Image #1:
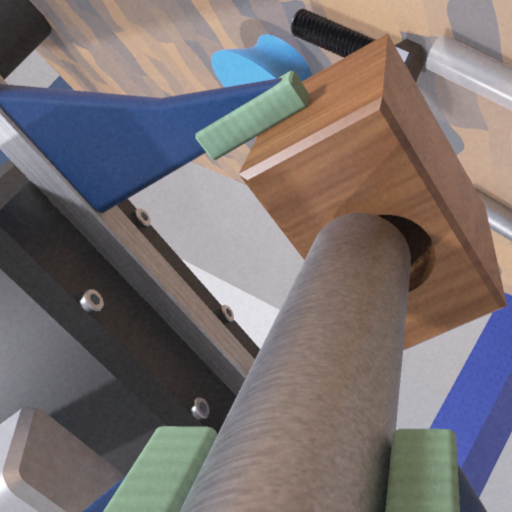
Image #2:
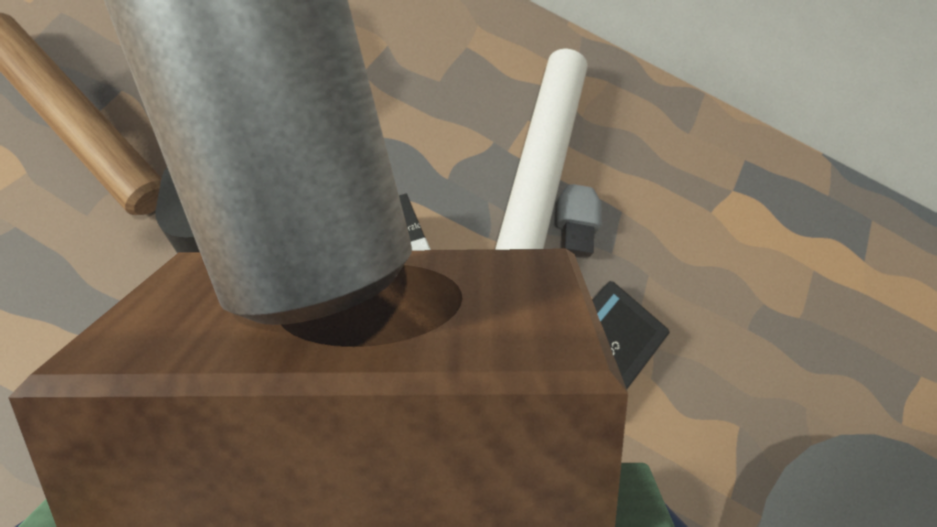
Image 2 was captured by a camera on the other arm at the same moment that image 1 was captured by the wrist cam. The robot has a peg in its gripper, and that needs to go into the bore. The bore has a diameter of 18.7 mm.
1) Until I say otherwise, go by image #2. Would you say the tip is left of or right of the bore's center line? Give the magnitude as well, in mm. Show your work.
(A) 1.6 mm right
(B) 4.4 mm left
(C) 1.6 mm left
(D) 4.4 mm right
Tip at [324, 290], bore at [371, 299]
Gap along the axis ≈ 2.6 mm
Pushed straight in, it lands at [327, 313]
Its miss has a component of 44.9 px left
Scale that way ≈ 10.21 px/mm
Offset = 44.9 / 10.21 = 4.4 mm
So: B
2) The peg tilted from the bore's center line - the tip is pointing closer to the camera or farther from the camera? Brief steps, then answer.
If it were straight, the peg would be seen about 66° from end-on
It's seen about 72° from end-on
Its rear end leans 72 - 66 = 6° farther from the camera, so its tip points closer to the camera
So: closer
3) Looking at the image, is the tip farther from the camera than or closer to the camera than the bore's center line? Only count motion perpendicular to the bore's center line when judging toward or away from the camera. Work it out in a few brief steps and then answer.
Image #2: tip at [324, 290], bore at [371, 299]
Image #1: tip at [362, 256], bore at [386, 257]
Let g be the gap along the axis, d the offset away from image #2's camera, and s the offset to the right in image #2
s ≈ -4.4 mm
In image #2 it looks 1.4 mm out along the axis: 0.9 g + 0.44 d + 0.02 s = 1.4
In image #1 it looks 0.1 mm out along the axis: 0.55 g - 0.6 d + 0.58 s = 0.1
Solving: g = 2.6 mm, d = -2.0 mm
So: closer
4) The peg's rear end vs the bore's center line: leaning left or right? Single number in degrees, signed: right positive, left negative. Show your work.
Tip at [324, 290]
20 mm back along its center line: [257, 77]
If it were straight, that would be at [298, 73]
The difference has a component of 43.6 px left
At about 12.3 px/mm, that's 43.6 / 12.3 = 3.5 mm
Its rear end leans asin(3.5 / 20) = 10° that way, so its tip points right
So: -10
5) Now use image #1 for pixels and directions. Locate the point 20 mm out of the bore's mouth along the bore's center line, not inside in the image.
[383, 324]
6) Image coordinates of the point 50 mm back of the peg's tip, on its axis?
[315, 419]
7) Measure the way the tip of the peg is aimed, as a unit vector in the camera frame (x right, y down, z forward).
[0.03, -0.33, 0.94]
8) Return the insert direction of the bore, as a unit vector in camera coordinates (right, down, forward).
[-0.01, -0.51, 0.86]
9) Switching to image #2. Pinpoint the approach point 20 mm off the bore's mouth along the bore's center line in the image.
[353, 98]
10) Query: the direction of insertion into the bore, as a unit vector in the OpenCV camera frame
[0.02, 0.92, 0.39]
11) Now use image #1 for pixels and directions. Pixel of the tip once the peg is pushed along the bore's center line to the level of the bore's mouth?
[362, 248]
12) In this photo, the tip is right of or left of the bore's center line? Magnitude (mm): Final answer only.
left, 4.6 mm
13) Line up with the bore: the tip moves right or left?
right
